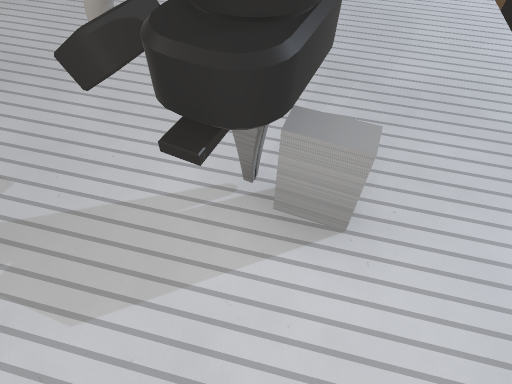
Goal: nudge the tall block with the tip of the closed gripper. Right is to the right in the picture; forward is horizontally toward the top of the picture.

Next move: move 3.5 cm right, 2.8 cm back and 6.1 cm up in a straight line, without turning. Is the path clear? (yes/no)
no
